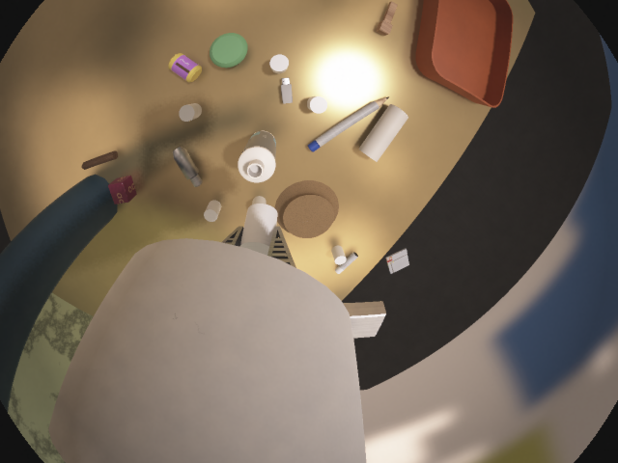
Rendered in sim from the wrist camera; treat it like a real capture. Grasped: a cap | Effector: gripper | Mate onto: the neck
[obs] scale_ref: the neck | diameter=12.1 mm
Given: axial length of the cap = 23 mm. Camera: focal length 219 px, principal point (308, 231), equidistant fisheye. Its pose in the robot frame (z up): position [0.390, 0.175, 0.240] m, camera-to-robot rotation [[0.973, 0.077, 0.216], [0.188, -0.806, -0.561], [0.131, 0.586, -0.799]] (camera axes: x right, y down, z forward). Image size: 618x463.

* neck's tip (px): (255, 171)
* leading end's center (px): (262, 212)
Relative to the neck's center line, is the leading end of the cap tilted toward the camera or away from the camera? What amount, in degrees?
toward, 24°
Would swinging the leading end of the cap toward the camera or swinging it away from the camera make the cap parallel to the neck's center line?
away
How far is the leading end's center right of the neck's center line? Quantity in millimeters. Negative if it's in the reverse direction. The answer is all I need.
9.1
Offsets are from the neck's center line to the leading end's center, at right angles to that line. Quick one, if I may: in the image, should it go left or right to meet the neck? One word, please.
left
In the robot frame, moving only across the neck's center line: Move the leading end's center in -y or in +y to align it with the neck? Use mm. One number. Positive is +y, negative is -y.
6.6
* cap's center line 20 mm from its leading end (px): (257, 244)
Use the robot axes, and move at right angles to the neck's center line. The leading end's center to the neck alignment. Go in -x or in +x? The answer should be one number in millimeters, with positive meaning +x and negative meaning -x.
-8.6
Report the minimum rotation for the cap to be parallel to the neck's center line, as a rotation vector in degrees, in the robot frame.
[-24, 4, 0]
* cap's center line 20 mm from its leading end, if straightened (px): (260, 233)
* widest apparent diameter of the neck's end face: 16 px
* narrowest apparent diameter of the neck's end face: 15 px
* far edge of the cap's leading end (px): (261, 220)
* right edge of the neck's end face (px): (263, 172)
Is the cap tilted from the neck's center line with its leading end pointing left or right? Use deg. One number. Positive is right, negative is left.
2
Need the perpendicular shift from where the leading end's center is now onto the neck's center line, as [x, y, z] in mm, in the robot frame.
[-8.6, 6.6, 0.0]
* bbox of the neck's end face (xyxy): [246, 163, 263, 178]
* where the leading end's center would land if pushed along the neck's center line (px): (265, 180)
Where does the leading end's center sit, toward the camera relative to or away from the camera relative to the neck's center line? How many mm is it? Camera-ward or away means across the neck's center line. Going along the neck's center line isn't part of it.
away, 6.0 mm
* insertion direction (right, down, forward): [-0.13, -0.59, 0.80]
